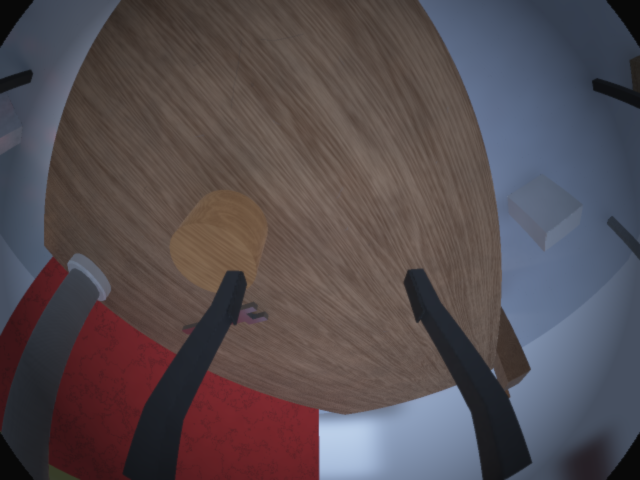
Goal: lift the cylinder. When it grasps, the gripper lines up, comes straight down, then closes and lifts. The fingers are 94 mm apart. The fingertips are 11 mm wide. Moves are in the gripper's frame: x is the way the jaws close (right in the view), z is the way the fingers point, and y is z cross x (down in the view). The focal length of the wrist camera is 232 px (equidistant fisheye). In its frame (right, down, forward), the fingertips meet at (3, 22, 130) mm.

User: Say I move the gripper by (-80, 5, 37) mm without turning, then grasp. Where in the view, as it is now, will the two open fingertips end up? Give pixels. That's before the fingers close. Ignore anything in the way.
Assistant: (167, 244) and (277, 244)

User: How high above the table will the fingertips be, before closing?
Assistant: 34 mm

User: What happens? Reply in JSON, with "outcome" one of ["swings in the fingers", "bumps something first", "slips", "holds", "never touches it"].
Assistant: {"outcome": "holds"}
